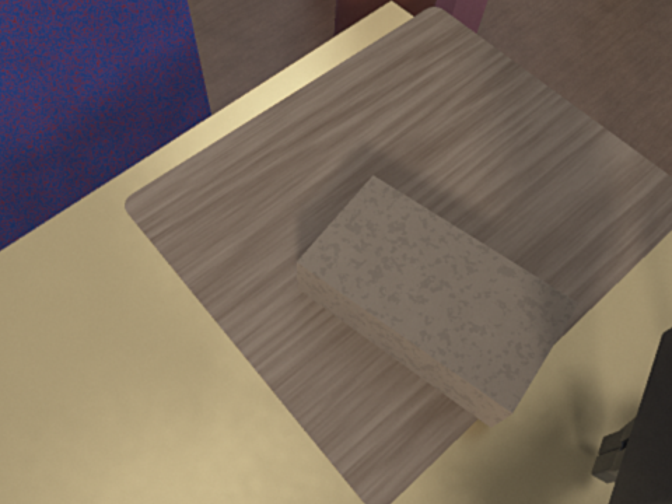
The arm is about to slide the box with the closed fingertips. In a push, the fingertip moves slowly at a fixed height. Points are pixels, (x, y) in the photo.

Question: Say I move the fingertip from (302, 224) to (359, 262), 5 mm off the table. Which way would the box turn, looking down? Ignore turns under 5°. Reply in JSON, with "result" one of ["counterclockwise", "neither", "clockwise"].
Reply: {"result": "neither"}
